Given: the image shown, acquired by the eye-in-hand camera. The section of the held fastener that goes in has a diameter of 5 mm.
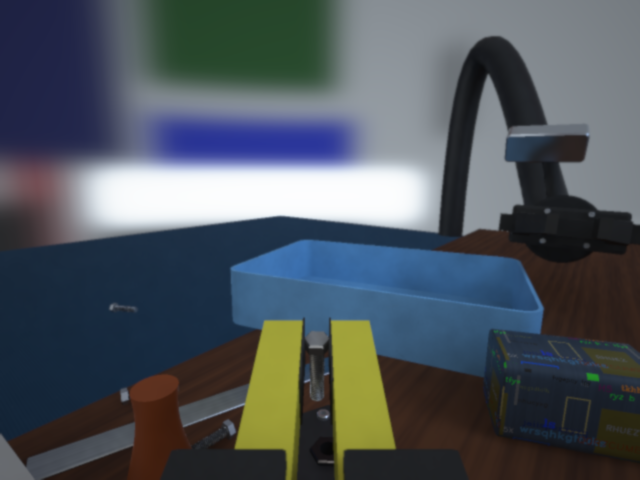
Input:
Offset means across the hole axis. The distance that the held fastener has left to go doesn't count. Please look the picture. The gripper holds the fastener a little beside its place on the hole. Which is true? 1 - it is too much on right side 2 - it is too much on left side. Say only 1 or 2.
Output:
2

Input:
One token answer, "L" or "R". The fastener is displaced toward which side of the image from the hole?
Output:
L

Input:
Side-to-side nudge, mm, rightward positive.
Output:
4.1 mm

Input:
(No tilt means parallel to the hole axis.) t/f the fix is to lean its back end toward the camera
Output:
false

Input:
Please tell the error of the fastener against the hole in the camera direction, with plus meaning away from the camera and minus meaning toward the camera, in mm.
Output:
+2.6 mm
